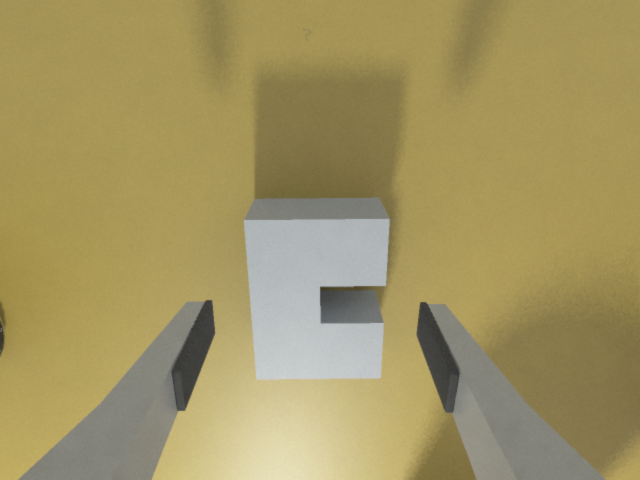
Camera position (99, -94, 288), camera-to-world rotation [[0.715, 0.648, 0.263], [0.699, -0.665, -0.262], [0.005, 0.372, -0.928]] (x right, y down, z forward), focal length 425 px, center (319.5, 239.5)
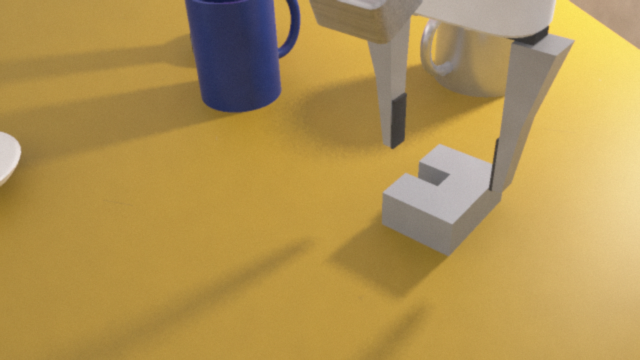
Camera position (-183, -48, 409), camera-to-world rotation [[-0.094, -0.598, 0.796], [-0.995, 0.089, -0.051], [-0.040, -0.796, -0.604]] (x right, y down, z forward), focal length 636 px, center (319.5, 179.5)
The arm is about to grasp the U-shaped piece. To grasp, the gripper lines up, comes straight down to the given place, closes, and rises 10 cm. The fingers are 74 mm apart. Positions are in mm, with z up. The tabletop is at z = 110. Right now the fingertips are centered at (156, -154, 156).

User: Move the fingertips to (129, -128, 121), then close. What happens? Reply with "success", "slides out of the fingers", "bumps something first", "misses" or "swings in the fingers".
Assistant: slides out of the fingers

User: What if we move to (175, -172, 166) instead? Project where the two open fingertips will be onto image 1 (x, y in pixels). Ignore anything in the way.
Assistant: (216, 393) and (419, 394)
